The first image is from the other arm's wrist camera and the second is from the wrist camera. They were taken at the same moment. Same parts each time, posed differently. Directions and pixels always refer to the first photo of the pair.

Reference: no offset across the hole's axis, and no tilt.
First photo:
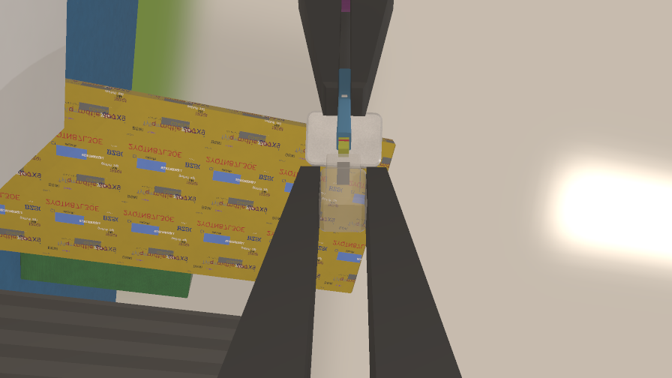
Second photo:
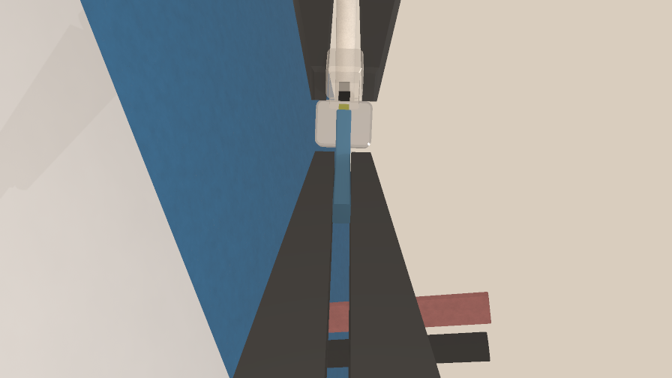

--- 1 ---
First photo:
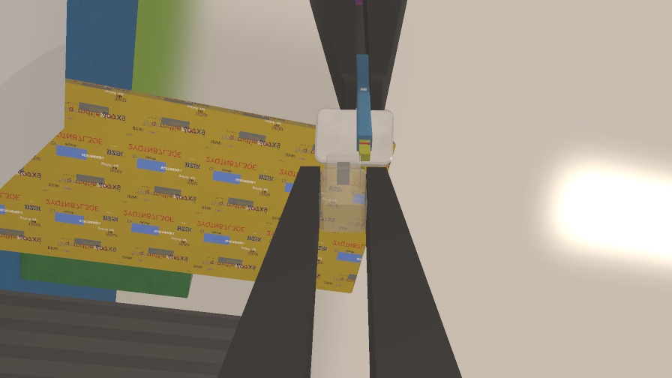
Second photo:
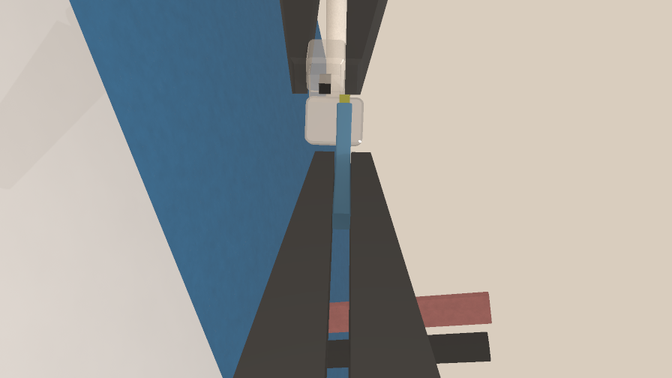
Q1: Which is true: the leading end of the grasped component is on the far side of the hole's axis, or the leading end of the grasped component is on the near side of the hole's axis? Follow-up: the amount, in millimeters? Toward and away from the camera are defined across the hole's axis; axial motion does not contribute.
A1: 2.0 mm to the near side
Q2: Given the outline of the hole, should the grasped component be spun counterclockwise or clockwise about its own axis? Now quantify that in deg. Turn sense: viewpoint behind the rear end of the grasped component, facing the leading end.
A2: 0 deg
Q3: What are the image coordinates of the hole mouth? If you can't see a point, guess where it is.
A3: (343, 167)
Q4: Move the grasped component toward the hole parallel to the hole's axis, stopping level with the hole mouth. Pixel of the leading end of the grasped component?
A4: (364, 162)
